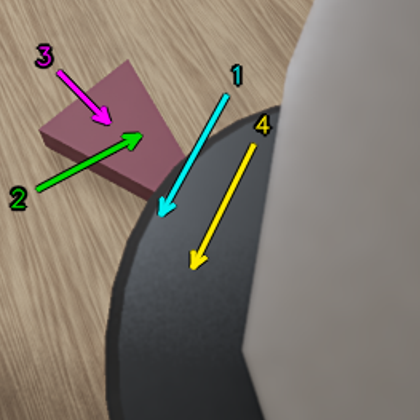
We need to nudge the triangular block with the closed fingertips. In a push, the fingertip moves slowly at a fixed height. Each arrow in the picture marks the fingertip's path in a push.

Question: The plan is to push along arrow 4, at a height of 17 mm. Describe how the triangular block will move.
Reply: It slides, and turns clockwise by about 20° (seen from above).
